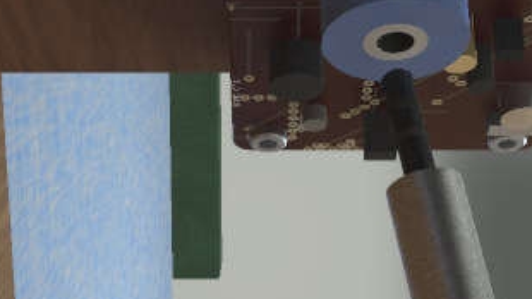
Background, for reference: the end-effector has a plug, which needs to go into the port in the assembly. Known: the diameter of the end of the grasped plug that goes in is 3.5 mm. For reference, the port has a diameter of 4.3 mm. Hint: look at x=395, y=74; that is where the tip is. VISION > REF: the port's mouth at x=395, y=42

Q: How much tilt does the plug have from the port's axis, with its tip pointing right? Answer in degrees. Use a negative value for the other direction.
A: -10
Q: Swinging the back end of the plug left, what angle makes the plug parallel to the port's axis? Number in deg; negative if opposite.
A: 10
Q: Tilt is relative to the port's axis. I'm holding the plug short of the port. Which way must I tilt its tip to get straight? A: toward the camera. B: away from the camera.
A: B
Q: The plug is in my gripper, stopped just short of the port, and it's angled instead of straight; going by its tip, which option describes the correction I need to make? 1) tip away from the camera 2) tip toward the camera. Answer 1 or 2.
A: 1
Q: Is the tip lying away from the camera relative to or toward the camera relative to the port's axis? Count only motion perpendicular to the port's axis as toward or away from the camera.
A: away
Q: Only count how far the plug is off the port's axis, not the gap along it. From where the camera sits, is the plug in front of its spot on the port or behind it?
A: behind
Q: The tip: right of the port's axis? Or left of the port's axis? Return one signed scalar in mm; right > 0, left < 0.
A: -0.2
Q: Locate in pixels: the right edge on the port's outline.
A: x=414, y=40
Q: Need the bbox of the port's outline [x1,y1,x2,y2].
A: [376, 31, 414, 52]
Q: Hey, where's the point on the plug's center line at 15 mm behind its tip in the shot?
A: x=425, y=194
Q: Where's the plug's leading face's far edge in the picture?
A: x=395, y=79
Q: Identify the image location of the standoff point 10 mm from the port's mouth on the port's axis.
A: x=399, y=120
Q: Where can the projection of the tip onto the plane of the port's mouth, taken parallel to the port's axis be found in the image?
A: x=393, y=47
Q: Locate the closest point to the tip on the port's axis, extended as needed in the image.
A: x=396, y=68
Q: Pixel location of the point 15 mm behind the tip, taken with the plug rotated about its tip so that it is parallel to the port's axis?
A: x=401, y=195
